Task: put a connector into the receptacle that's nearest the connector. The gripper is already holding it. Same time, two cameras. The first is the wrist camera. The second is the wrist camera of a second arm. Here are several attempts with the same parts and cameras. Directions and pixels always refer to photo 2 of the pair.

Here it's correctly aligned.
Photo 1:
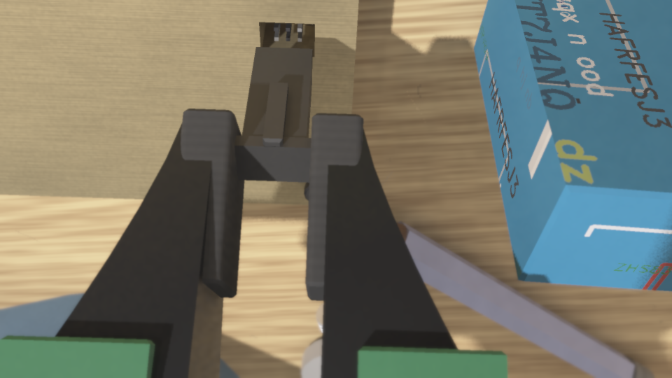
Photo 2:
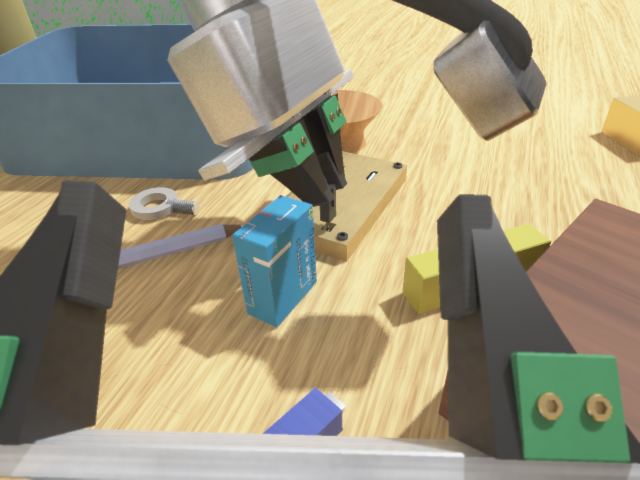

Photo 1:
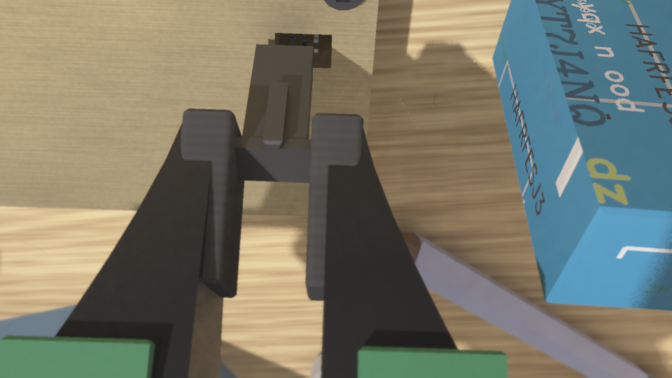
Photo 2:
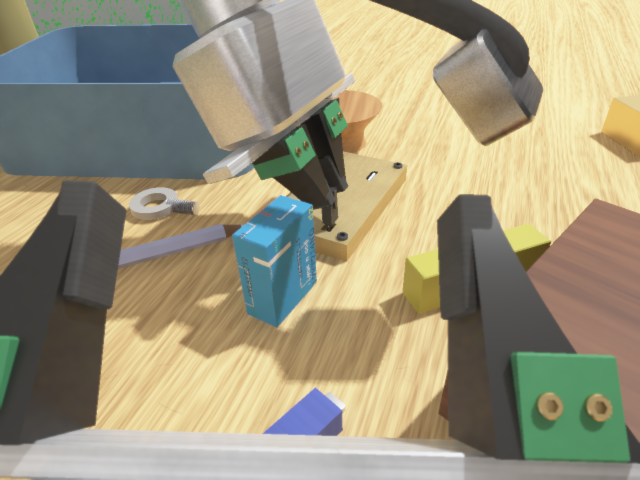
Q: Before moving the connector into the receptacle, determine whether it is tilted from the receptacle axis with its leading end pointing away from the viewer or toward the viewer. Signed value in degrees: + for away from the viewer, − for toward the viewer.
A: -1.2

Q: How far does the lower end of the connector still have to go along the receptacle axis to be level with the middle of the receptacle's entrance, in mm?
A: 2.6 mm

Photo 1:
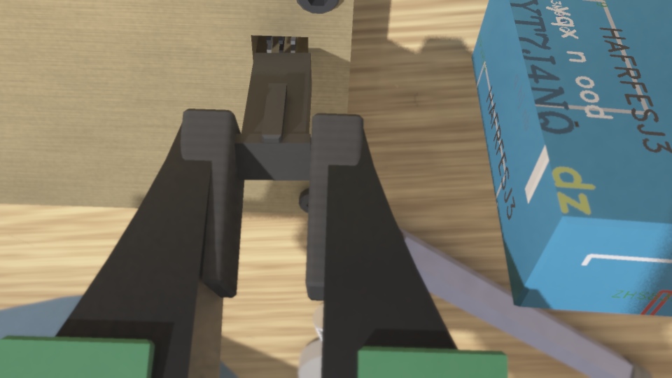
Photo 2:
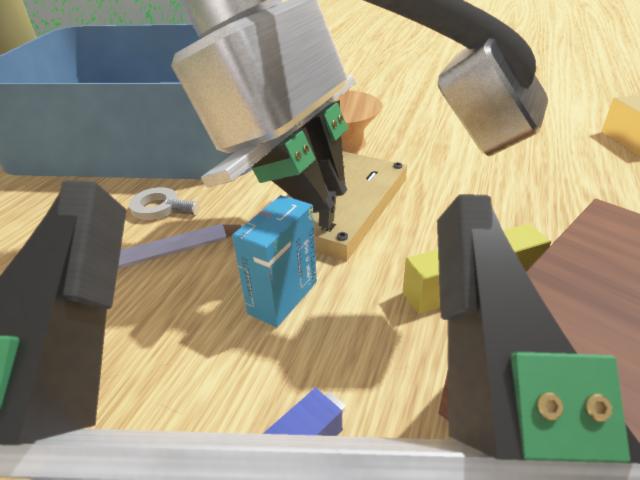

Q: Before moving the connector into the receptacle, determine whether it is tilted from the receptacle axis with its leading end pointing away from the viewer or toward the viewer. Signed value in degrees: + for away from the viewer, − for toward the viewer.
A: 3.0

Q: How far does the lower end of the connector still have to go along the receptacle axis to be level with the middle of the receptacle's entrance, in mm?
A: 2.6 mm

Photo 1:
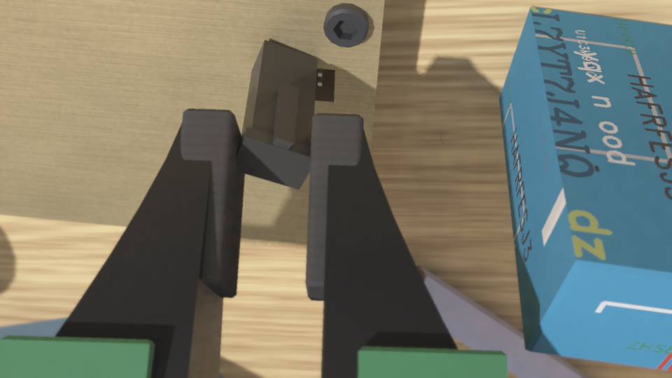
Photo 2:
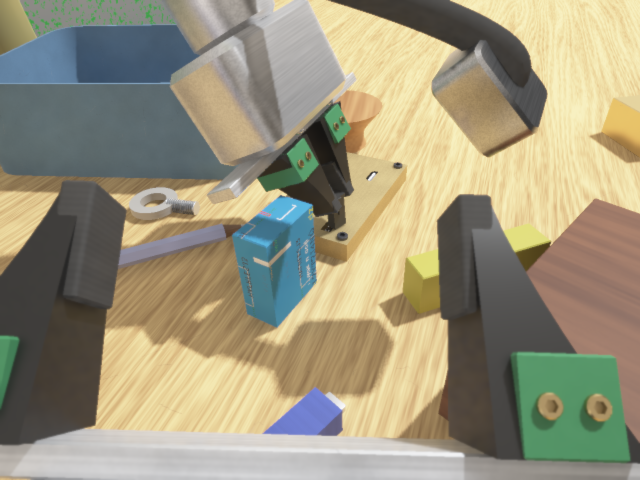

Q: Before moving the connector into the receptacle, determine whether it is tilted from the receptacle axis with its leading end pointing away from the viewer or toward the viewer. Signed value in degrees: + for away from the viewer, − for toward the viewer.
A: 3.3

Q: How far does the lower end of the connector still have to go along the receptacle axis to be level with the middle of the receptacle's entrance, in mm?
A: 0.5 mm

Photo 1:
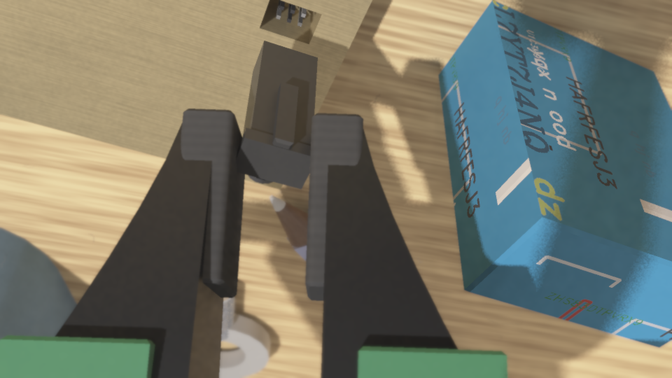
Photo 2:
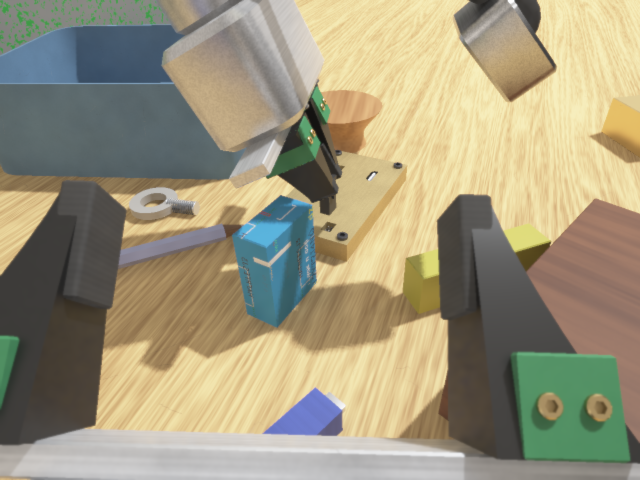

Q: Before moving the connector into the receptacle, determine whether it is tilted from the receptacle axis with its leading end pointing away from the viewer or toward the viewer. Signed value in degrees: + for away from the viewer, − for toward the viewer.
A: 0.3

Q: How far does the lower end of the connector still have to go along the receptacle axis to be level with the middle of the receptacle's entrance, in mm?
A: 12.0 mm
